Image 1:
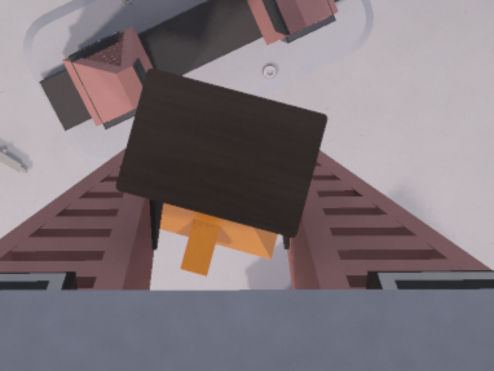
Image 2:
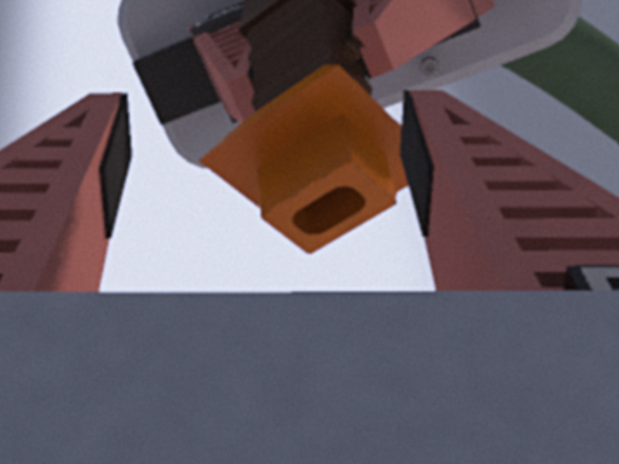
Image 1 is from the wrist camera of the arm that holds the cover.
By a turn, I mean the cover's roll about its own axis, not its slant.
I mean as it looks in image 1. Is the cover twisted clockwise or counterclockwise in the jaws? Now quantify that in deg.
15° clockwise
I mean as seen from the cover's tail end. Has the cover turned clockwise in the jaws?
Yes
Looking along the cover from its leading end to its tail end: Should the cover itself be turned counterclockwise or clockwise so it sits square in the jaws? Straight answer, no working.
Clockwise
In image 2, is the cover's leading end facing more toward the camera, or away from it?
Toward
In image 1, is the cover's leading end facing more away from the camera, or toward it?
Away
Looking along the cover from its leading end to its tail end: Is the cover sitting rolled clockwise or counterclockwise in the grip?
Counterclockwise
